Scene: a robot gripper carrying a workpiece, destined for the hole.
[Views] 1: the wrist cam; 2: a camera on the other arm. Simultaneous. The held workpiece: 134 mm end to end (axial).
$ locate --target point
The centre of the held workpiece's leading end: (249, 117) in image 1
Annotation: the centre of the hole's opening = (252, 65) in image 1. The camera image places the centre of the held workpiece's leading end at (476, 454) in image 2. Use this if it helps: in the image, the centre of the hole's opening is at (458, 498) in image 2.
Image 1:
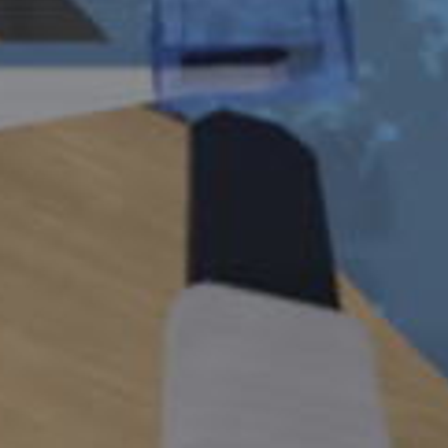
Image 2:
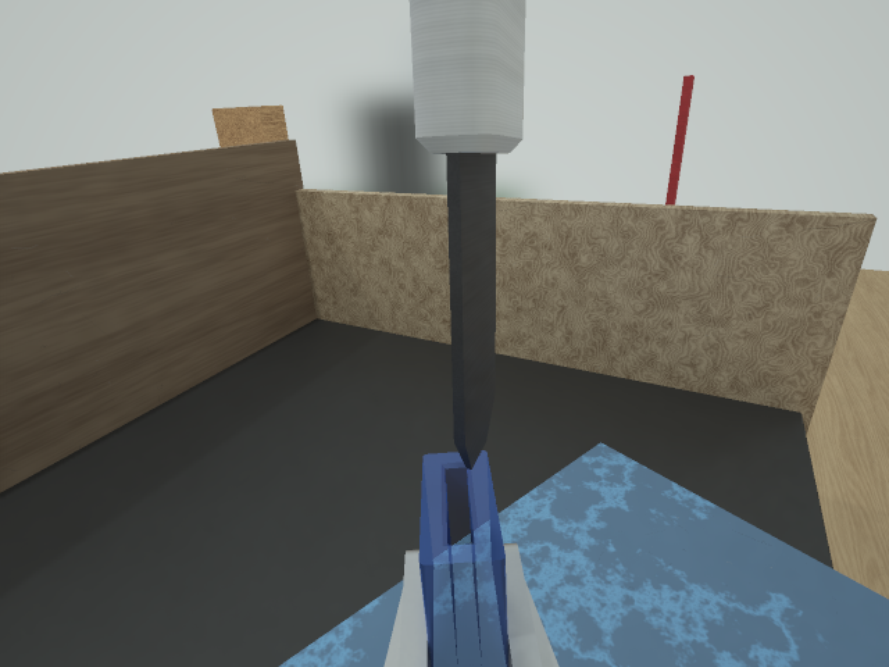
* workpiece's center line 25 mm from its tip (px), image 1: (256, 205)
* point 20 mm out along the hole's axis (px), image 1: (256, 122)
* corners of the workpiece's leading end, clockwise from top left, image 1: (220, 107), (280, 122), (278, 127), (218, 112)
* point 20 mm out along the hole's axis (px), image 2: (451, 405)
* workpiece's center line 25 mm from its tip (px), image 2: (475, 324)
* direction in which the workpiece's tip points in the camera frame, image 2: [0.03, 0.95, 0.32]
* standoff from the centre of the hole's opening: 10 mm
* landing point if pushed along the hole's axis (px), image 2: (479, 500)
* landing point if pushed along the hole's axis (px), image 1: (248, 89)

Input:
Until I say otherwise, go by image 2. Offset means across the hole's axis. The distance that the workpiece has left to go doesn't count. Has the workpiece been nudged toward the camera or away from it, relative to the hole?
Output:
Toward it

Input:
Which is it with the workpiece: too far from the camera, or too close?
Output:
Too close to the camera, 1 mm.

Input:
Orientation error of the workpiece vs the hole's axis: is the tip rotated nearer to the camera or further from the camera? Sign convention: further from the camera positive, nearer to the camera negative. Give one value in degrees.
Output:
-1

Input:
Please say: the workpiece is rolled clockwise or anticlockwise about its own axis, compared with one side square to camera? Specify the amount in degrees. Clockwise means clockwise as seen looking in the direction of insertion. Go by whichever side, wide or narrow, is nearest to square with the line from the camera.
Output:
17° clockwise

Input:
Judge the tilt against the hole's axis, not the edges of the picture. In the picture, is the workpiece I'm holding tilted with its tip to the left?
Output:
Yes

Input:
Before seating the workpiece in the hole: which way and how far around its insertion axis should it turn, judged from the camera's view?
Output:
counterclockwise 21°

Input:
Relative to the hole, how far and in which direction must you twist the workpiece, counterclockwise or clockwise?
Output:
Twist it 21° counterclockwise.

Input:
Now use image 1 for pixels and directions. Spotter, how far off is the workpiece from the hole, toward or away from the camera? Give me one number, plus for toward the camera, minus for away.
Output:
-4 mm

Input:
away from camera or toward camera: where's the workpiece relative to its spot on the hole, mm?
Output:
away from camera, 4 mm

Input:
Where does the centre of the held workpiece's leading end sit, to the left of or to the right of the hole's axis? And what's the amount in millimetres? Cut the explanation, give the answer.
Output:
1 mm left

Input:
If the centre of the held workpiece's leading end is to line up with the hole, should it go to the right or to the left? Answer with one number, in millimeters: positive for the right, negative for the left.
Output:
+1

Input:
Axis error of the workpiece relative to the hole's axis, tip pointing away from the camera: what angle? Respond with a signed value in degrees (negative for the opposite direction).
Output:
-2

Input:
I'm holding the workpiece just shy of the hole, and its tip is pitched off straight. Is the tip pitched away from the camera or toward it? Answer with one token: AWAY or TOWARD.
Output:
TOWARD
